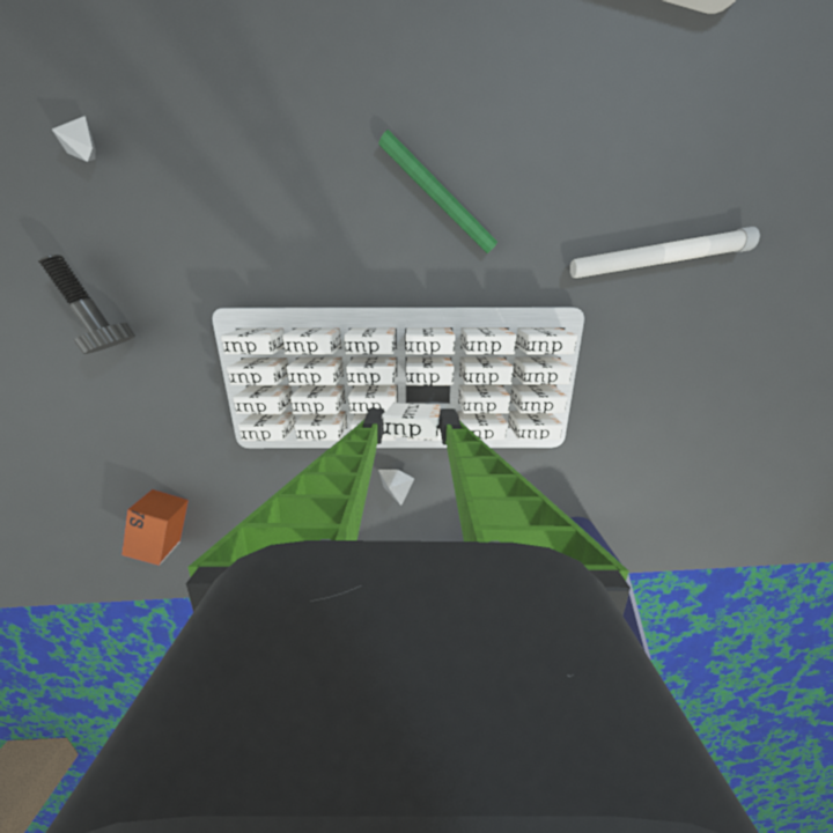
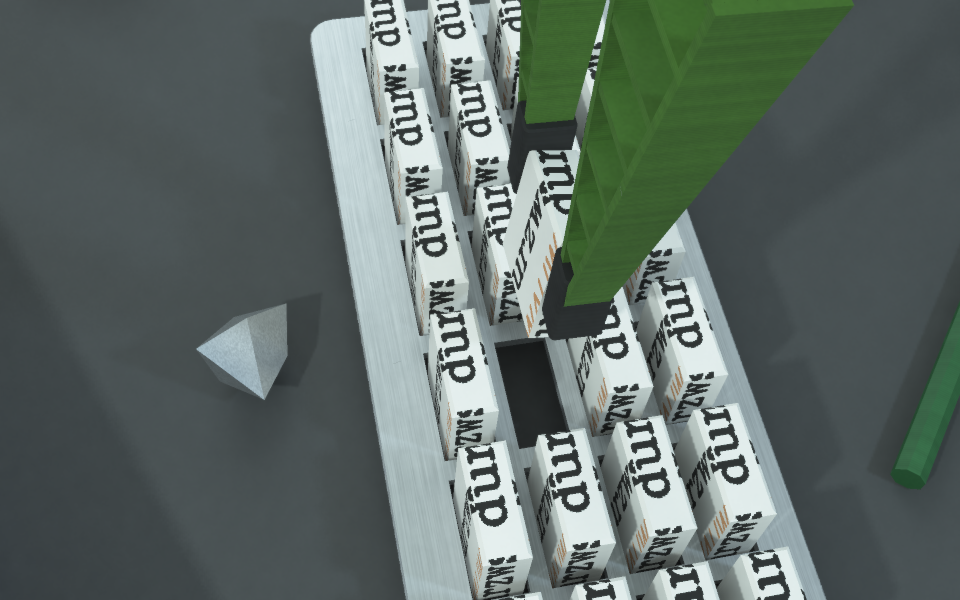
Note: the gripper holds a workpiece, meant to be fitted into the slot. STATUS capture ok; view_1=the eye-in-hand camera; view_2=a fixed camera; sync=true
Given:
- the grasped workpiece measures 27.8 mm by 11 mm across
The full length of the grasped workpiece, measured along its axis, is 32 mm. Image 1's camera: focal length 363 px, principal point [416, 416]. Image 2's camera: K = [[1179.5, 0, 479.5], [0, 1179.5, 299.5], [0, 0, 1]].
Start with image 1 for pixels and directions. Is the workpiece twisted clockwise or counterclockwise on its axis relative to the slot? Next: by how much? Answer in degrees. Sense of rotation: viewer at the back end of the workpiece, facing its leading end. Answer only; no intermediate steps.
Clockwise, 1.0 deg

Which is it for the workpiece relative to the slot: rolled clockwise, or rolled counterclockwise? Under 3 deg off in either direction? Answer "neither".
neither

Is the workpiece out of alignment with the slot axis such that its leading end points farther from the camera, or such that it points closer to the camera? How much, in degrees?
Farther, 8.4 deg

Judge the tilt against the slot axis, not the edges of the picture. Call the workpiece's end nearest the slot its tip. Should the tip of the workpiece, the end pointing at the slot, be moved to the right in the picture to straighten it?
No

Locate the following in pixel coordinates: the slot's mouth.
[428, 394]

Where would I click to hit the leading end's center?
[416, 413]

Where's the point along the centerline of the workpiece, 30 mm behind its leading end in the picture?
[410, 426]

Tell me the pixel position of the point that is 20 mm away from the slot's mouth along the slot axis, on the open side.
[429, 404]

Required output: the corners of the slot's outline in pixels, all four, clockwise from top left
[405, 384], [451, 384], [450, 403], [405, 403]

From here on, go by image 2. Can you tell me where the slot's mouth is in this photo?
[532, 390]

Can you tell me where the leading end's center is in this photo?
[537, 291]

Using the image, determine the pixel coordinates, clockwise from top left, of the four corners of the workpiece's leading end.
[506, 249], [543, 247], [569, 334], [530, 337]

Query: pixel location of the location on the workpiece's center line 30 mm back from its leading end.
[566, 201]

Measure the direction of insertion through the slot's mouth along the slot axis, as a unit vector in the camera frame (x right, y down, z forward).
[-0.06, 0.52, 0.85]

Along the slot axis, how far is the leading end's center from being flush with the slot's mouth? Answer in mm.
34.5 mm

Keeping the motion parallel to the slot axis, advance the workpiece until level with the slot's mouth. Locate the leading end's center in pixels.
[523, 362]

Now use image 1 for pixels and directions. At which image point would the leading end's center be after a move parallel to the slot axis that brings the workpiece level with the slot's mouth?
[415, 394]

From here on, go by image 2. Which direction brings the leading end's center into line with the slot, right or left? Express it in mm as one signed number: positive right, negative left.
3.4

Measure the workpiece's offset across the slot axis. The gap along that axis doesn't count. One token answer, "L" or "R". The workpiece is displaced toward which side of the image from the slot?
L

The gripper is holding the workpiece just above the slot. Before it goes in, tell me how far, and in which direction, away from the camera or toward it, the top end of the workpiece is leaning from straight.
8.7 degrees, away from the camera

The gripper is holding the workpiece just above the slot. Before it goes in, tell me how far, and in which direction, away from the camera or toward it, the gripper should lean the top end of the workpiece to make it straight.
8.7 degrees, toward the camera

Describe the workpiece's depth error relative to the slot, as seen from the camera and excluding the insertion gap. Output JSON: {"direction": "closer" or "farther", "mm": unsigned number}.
{"direction": "farther", "mm": 7.5}

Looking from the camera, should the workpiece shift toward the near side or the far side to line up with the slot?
Near side
